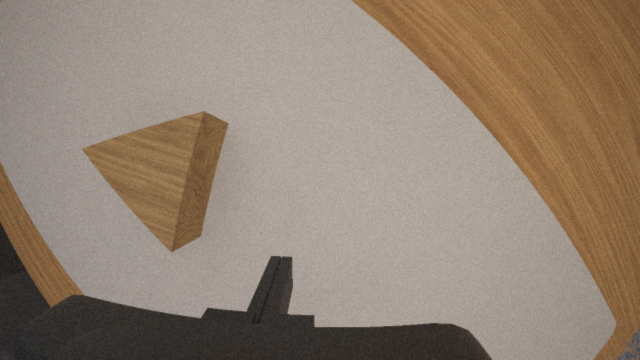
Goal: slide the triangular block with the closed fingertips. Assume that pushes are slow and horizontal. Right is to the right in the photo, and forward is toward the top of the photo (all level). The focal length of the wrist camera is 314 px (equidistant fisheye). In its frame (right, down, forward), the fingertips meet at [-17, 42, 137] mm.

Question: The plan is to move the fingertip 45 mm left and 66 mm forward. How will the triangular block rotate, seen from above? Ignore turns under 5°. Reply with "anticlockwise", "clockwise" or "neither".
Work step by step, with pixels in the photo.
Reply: The push goes from [282, 271] to [186, 127].
In the photo, it goes mostly up.
The center of mass is at [163, 170]. Projected to the push's height, it's at [156, 170].
The push's line passes right of the center of mass.
Pushing up, right of the center of mass, turns it counterclockwise.
Answer: anticlockwise
